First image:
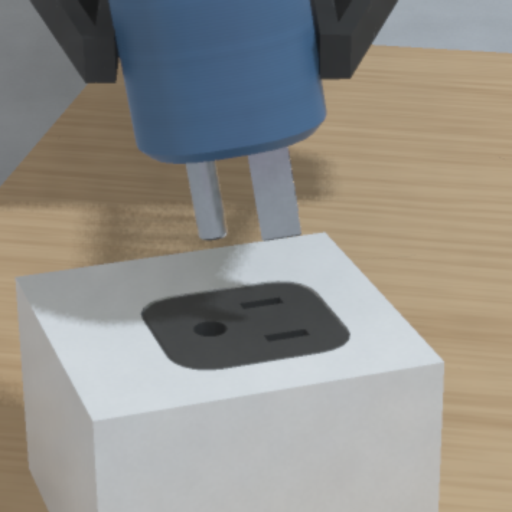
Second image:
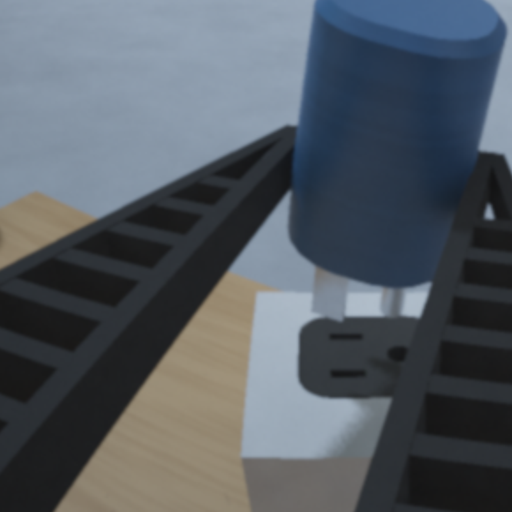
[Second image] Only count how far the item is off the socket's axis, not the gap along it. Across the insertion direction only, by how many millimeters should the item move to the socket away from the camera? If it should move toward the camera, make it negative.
+2.9 mm
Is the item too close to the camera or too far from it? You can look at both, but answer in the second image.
Too close
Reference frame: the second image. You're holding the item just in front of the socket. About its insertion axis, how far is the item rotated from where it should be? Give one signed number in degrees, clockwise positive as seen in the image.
+17°
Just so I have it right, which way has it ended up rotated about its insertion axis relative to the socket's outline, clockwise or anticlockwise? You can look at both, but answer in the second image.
Clockwise
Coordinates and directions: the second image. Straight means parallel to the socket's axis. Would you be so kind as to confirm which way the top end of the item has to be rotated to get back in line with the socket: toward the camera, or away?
Away
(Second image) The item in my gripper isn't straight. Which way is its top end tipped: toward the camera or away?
Toward the camera.
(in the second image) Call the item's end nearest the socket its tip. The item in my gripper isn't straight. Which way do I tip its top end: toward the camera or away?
Away from the camera.
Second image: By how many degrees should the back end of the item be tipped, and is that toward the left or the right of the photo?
7°, toward the left.
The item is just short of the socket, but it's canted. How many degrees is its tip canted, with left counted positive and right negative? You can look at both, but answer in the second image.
+7°
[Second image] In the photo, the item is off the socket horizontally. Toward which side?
The left side
